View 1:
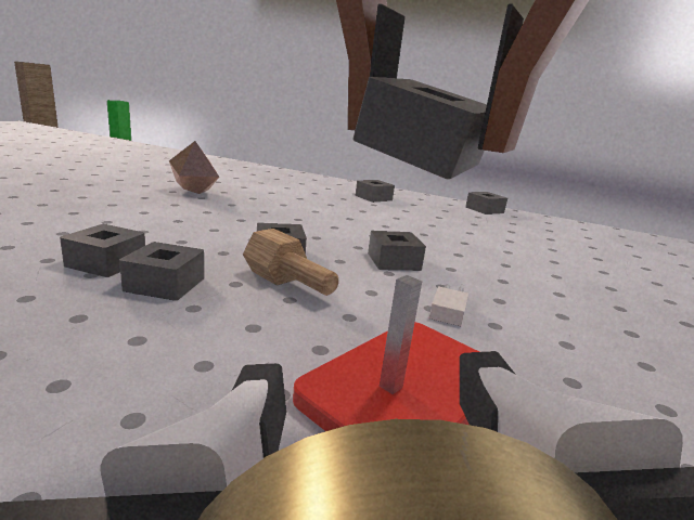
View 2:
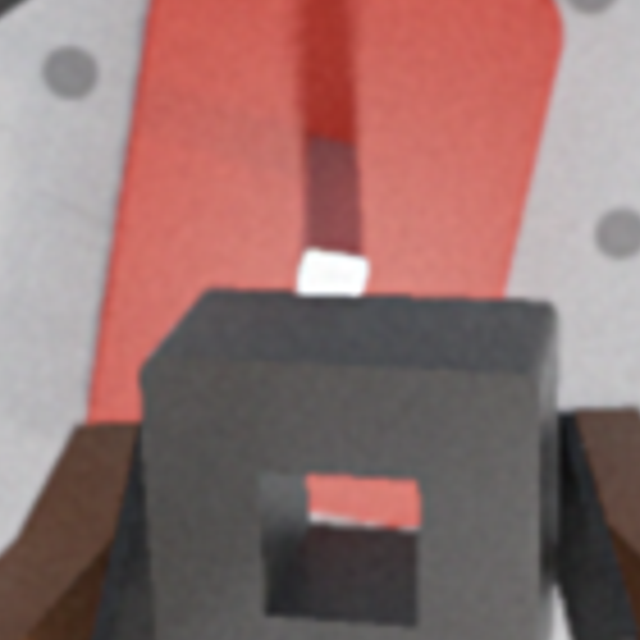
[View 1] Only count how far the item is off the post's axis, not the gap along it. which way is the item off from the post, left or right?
left
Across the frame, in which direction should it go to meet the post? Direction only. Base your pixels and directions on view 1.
right
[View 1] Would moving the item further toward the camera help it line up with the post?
Yes
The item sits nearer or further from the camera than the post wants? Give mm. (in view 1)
Further, 1.9 mm.
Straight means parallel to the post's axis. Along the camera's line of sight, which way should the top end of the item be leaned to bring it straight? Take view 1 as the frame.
Away from the camera
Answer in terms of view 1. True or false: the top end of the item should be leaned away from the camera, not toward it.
True
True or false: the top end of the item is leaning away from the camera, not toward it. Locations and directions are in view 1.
False
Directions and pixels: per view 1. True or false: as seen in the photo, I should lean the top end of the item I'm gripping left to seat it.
True
